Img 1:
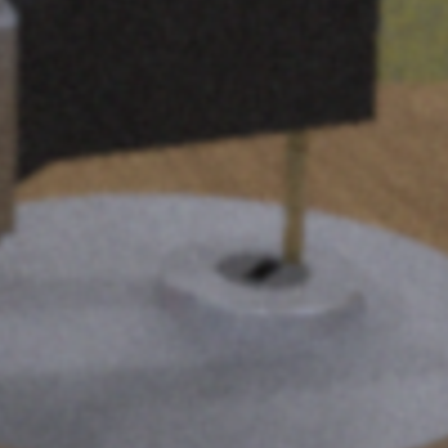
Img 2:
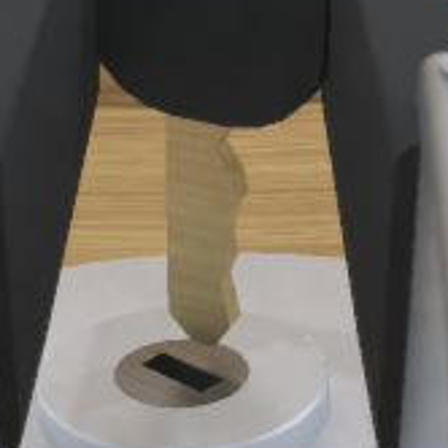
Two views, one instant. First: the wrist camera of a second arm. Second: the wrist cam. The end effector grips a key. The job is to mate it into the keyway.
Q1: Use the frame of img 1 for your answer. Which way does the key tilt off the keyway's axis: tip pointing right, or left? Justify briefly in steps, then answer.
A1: Tip at [293, 261]
10 mm back along its center line: [295, 196]
If it were straight, that would be at [299, 195]
The difference has a component of 4.2 px left
At about 6.98 px/mm, that's 4.2 / 6.98 = 0.6 mm
Its tail end leans asin(0.6 / 10) = 3° that way, so its tip points right
Final answer: right

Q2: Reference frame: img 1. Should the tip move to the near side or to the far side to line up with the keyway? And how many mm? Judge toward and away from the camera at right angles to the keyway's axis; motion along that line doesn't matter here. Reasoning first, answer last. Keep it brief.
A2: Img 1: tip at [293, 261], keyway at [263, 270]
Img 2: tip at [208, 338], keyway at [181, 372]
Let g be the gap along the axis, d the offset away from img 1's camera, and s the offset to the right in img 1
s ≈ 4.1 mm
In img 1 it looks 1.6 mm out along the axis: 0.93 g + 0.36 d = 1.6
In img 2 it looks 3.0 mm across the axis (right is positive): -0.91 d + 0.42 s = 3.0
Solving: g = 2.3 mm, d = -1.4 mm
Final answer: far side, 1.4 mm

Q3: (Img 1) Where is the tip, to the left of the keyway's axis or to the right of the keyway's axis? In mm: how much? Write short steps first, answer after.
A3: Tip at [293, 261], keyway at [263, 270]
Gap along the axis ≈ 2.2 mm
Pushed straight in, it lands at [291, 276]
Its miss has a component of 28.3 px right
Scale that way ≈ 6.92 px/mm
Offset = 28.3 / 6.92 = 4.1 mm
Final answer: right, 4.1 mm

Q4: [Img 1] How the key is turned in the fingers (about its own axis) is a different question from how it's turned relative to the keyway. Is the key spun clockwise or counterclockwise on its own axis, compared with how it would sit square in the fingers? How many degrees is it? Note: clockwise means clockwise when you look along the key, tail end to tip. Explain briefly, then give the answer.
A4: Across its tip, its midline runs from [283, 261] to [302, 262]
Square in the fingers, that would run from [284, 262] to [301, 260]
So it's rolled about 25° clockwise
Final answer: clockwise, 25°

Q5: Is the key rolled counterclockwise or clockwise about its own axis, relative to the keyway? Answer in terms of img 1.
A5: counterclockwise

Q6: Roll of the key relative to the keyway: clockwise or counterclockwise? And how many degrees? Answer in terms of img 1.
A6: counterclockwise, 17°

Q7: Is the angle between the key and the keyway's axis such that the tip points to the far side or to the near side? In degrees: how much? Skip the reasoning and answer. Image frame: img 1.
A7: far side, 4°

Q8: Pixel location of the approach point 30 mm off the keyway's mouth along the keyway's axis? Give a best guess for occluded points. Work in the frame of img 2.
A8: [167, 105]

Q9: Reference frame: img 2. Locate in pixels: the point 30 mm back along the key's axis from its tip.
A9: [208, 81]

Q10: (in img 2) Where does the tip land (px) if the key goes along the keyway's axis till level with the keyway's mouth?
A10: [209, 356]
